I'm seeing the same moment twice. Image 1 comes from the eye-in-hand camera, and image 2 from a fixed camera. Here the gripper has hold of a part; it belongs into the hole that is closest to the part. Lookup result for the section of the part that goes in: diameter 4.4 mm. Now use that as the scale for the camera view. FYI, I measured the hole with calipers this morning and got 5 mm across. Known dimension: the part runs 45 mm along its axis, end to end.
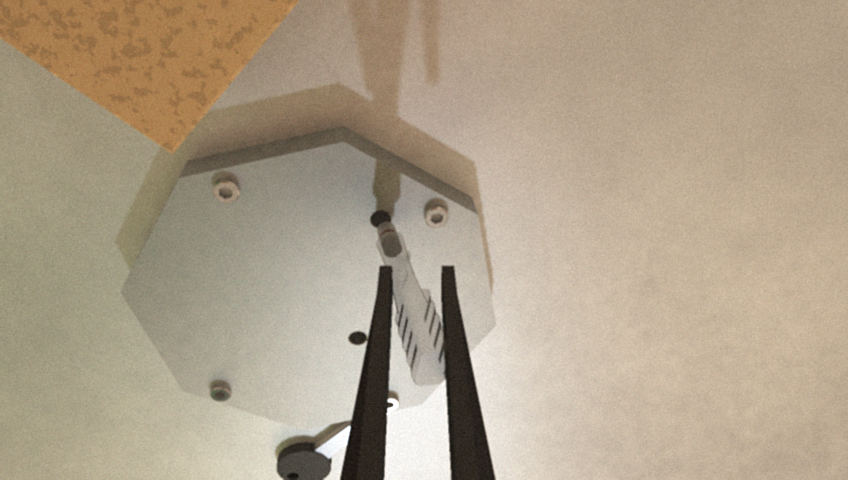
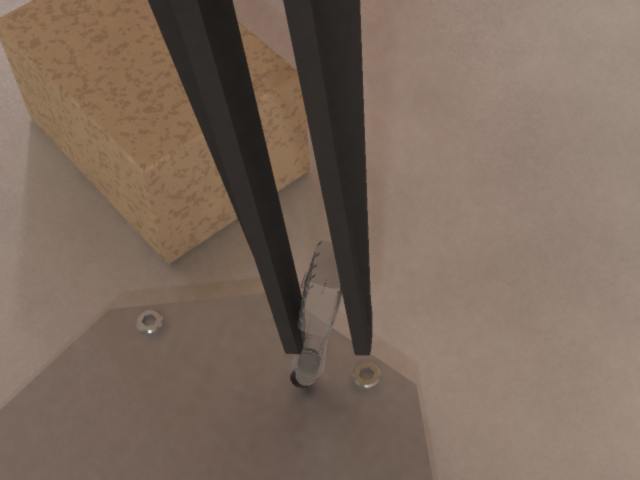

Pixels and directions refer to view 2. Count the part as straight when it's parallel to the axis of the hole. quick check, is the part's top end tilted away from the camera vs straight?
no

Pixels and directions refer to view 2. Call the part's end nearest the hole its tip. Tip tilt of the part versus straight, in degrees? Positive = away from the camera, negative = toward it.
+4°

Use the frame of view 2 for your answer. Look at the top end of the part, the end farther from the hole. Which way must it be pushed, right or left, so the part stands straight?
Left

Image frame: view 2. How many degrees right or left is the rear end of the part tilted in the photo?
8° right.

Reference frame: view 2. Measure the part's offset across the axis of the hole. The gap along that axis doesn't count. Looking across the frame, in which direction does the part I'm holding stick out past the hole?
To the right.

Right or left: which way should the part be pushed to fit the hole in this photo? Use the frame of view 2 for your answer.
It should be pushed to the left.

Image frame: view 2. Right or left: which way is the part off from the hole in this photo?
It's off to the right.

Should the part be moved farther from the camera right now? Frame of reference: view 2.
Yes
